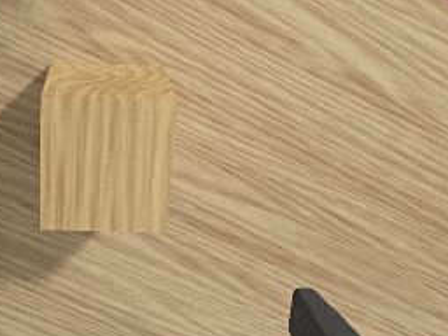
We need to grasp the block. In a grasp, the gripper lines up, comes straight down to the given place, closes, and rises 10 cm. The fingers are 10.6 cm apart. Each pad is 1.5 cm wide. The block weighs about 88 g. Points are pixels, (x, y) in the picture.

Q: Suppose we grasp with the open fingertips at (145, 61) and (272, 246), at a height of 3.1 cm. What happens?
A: It slips out as the fingers close.
